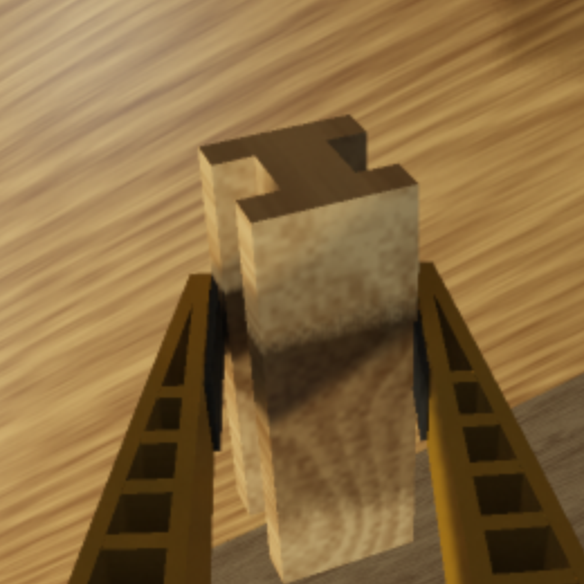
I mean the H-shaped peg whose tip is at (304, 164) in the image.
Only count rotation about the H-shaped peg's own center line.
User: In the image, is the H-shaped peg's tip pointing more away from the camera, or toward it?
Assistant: toward
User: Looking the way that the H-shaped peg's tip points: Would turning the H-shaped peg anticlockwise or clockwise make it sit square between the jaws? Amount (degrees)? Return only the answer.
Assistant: anticlockwise, 20°
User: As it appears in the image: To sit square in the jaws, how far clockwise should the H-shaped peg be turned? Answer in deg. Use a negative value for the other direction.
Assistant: +20
